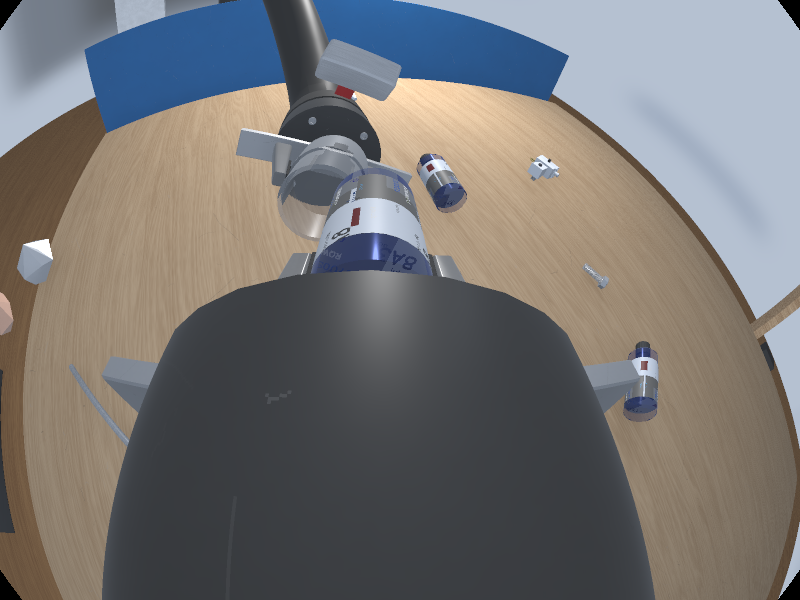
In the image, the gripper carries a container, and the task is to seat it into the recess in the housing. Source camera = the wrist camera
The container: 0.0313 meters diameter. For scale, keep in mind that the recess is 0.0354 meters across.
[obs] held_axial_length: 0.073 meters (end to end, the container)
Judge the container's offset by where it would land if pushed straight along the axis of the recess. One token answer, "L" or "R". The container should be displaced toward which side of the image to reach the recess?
L
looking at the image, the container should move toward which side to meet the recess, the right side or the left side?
the left side
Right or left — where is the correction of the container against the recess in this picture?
Left
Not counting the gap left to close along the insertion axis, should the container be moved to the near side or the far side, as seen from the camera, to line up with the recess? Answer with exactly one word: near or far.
far
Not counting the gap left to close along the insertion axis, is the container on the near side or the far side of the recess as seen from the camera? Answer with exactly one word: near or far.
near
